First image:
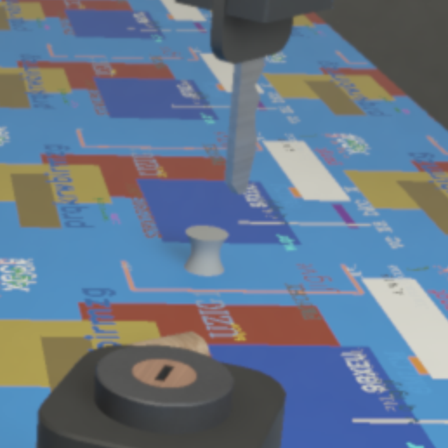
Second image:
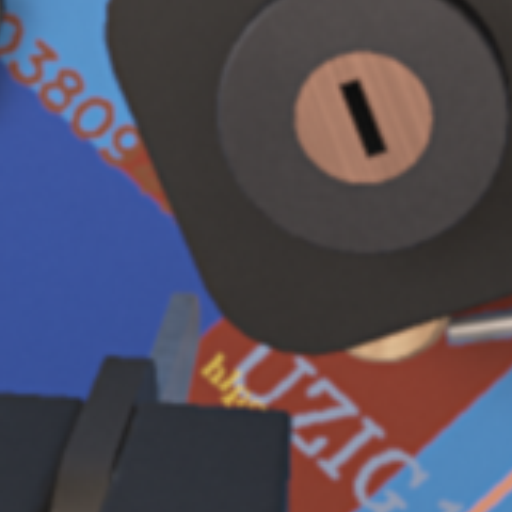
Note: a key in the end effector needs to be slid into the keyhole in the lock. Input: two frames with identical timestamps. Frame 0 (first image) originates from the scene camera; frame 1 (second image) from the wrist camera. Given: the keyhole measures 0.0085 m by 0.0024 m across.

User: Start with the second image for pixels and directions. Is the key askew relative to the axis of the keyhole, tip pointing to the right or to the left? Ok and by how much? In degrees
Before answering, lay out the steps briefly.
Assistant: Tip at (188, 325)
10 mm back along its center line: (171, 375)
If it were straight, that would be at (171, 375)
The difference has a component of 0.4 px to the right
At about 12.85 px/mm, that's 0.4 / 12.85 = 0.0 mm
Its tail end leans asin(0.0 / 10) = 0° that way
So: 0°

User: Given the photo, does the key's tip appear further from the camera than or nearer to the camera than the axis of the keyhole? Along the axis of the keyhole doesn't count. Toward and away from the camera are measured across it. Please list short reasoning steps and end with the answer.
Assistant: The second image: tip at (188, 325), keyhole at (363, 118)
The first image: tip at (239, 192), keyhole at (164, 373)
Let g be the gap along the axis, d the offset away from the second image's camera, and s the offset to the right in the second image
s ≈ -11.0 mm
In the second image it looks 19.2 mm out along the axis: 0.3 g + 0.95 d + 0.08 s = 19.2
In the first image it looks 38.8 mm out along the axis: 0.9 g + 0.28 d + 0.32 s = 38.8
Solving: g = 44.9 mm, d = 7.0 mm
So: further

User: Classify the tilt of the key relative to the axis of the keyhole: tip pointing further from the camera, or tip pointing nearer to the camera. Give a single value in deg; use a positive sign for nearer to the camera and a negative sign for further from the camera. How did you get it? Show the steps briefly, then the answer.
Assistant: If it were straight, the key would be seen about 24° from end-on
It's seen about 24° from end-on
Its tail end leans 24 - 24 = 0°
So: 0

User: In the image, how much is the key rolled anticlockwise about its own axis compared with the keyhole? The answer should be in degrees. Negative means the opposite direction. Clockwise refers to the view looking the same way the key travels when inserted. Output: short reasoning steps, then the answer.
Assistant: Across its tip, its midline runs from (176, 324) to (200, 325)
Matched to the keyhole, that would run from (177, 328) to (199, 321)
So it's rolled about 24° clockwise
So: -24

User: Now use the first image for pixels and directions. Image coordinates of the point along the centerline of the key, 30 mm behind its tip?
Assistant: (250, 52)

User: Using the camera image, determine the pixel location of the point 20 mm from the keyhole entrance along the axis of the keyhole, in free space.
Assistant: (170, 289)

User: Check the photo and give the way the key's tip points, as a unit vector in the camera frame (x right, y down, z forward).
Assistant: [-0.03, 0.95, 0.30]

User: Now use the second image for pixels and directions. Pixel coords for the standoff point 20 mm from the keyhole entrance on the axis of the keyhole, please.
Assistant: (353, 181)

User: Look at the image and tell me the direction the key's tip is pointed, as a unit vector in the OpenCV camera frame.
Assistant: [0.02, -0.27, 0.96]

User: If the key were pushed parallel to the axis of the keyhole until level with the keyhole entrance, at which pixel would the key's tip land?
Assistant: (244, 155)

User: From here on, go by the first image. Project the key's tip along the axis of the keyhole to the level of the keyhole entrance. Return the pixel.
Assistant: (221, 385)
